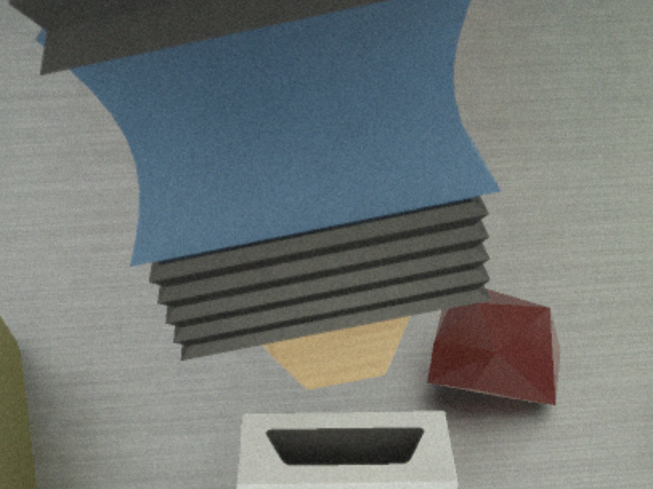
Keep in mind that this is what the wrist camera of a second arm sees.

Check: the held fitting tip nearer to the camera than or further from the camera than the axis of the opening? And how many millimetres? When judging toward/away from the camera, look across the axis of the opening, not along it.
Further, 9.7 mm
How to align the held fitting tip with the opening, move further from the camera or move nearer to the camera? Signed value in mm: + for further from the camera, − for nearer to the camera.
-9.7
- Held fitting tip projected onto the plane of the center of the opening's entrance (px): (343, 412)
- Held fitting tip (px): (344, 372)
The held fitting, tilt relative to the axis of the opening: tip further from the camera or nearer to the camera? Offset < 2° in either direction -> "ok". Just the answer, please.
ok
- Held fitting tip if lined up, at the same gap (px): (346, 406)
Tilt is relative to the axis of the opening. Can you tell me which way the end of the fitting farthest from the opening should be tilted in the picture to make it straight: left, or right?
Right
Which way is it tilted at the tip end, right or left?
right
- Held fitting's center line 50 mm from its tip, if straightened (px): (349, 110)
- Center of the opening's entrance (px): (345, 446)
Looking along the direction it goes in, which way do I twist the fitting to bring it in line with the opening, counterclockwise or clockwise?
Twist it 4.1° clockwise.
